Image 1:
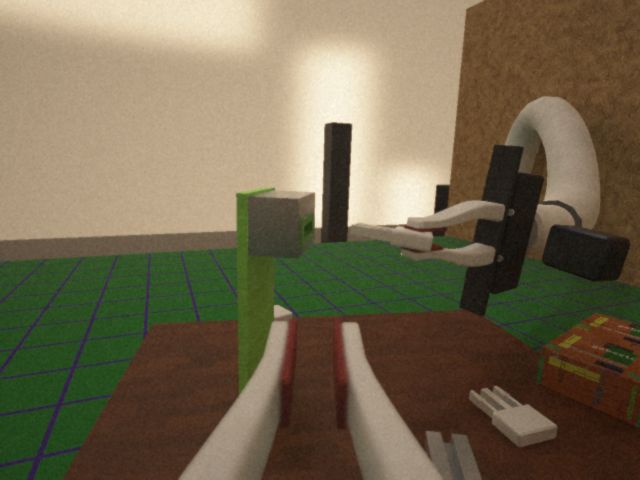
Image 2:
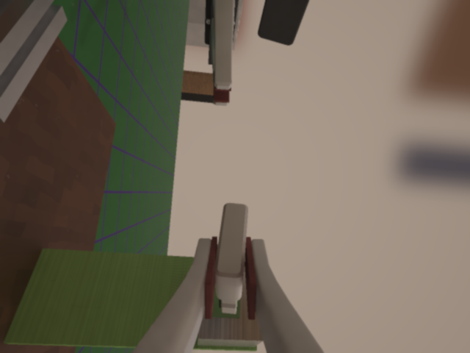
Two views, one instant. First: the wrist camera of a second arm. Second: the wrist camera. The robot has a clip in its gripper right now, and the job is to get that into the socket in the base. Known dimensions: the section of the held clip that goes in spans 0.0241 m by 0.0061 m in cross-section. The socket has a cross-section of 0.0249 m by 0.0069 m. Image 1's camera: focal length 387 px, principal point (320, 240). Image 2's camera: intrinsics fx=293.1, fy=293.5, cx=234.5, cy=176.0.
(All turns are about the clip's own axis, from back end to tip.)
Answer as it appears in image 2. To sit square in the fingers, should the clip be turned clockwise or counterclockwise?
Counterclockwise
